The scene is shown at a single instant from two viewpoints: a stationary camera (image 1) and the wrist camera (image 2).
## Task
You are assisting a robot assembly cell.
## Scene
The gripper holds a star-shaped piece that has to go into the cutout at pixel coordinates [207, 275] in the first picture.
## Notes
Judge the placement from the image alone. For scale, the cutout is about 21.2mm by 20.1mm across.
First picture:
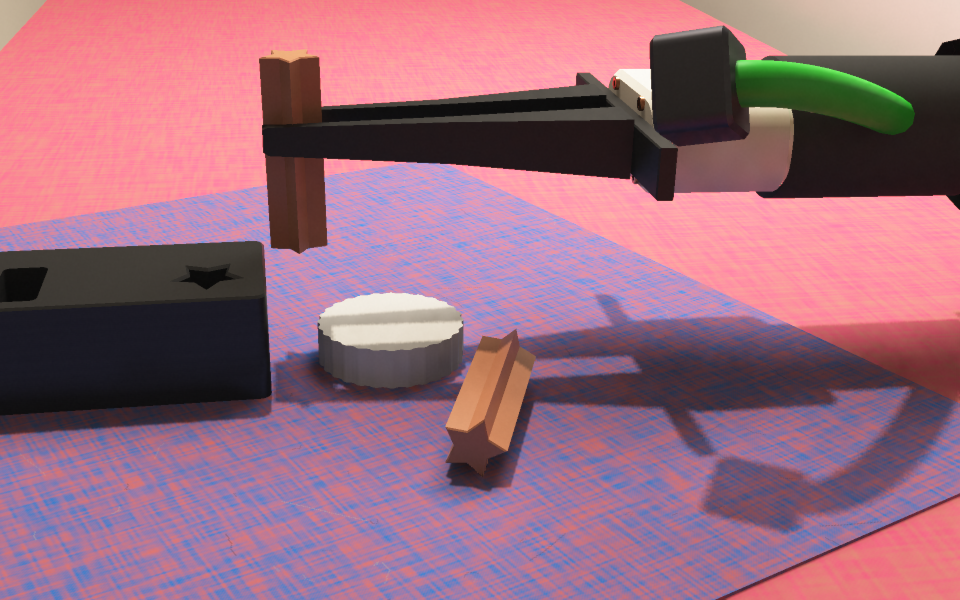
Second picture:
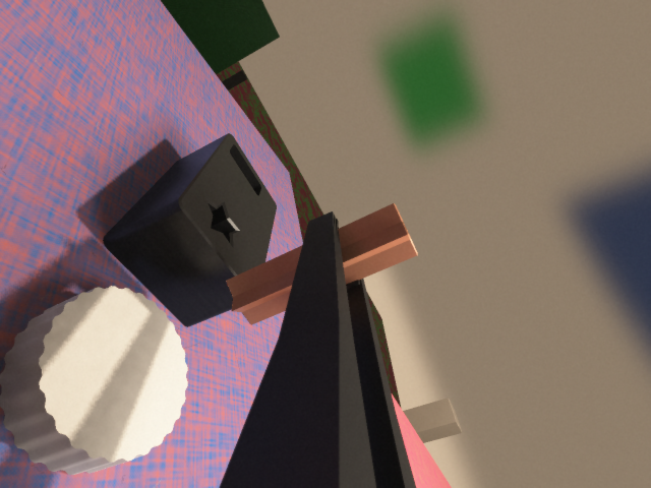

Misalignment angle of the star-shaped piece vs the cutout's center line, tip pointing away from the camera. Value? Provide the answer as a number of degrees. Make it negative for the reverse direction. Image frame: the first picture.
1.2

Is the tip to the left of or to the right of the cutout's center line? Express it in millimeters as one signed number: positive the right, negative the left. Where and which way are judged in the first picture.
32.0

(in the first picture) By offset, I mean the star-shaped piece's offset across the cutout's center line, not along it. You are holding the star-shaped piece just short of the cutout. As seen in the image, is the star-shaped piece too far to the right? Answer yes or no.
Yes

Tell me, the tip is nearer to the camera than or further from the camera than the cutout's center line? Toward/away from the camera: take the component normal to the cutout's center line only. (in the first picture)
Further

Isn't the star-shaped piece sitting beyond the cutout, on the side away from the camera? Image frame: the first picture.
Yes

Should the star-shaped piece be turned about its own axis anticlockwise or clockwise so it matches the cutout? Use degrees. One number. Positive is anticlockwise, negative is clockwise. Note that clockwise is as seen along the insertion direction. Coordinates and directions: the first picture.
1.9
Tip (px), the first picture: [299, 244]
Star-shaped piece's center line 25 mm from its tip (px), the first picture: [295, 177]
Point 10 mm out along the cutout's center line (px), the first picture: [205, 247]
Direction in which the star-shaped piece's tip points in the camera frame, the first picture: [-0.01, 0.91, 0.41]
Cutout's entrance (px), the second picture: [223, 221]
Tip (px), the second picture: [240, 300]
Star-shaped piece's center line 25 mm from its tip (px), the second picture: [296, 275]
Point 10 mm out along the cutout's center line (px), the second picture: [242, 212]
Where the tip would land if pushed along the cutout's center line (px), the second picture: [235, 302]
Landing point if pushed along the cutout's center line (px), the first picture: [299, 250]

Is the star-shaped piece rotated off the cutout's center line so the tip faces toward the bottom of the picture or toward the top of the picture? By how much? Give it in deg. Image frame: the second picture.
1.4° down

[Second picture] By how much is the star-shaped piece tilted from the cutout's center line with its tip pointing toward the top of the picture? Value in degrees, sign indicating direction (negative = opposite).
-1.4

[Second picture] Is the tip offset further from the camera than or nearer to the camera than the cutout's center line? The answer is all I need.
Nearer

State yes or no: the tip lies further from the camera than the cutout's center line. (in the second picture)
No
